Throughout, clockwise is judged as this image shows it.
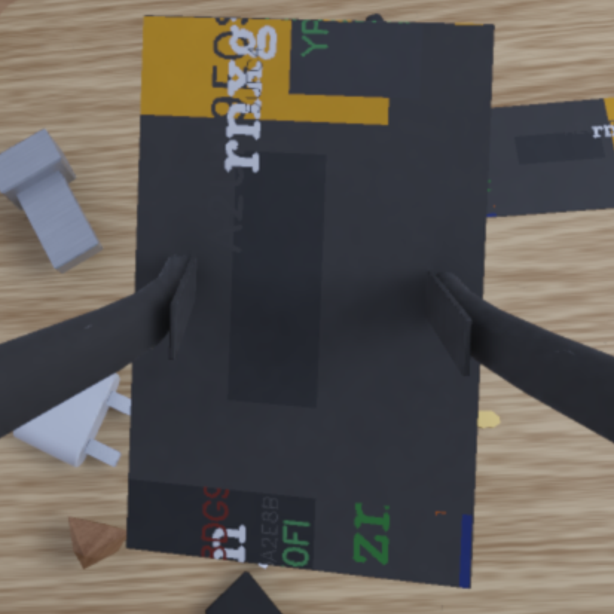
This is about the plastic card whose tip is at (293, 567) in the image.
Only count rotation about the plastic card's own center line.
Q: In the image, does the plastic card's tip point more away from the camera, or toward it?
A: away

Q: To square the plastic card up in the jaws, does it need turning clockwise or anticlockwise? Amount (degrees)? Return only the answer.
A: anticlockwise, 6°
